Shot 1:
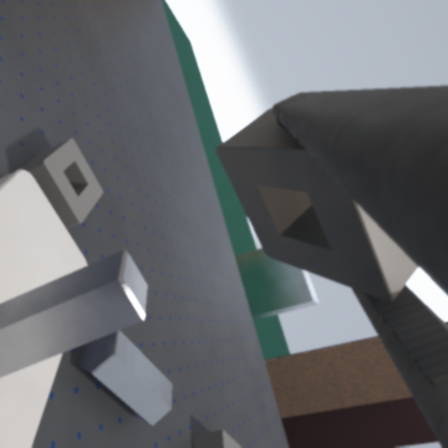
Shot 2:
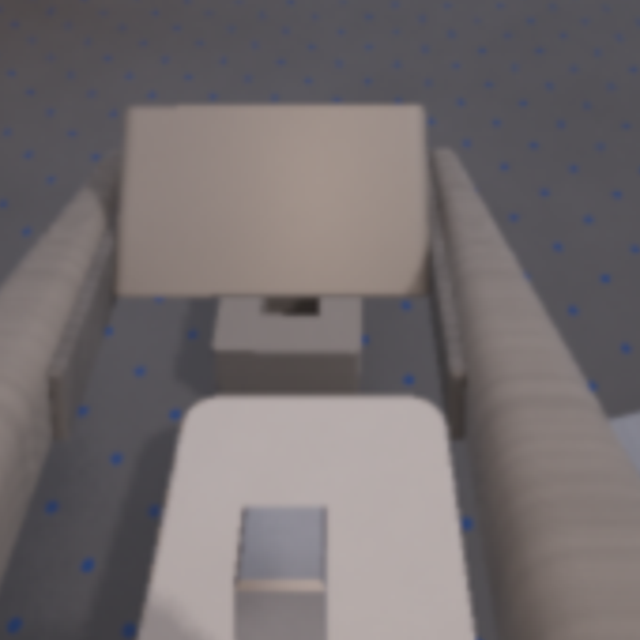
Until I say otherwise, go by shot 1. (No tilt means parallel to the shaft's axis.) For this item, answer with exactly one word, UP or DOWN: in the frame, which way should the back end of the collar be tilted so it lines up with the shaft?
DOWN
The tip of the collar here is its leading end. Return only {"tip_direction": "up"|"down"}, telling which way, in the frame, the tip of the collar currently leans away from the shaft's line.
{"tip_direction": "down"}
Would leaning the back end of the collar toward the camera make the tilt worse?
No
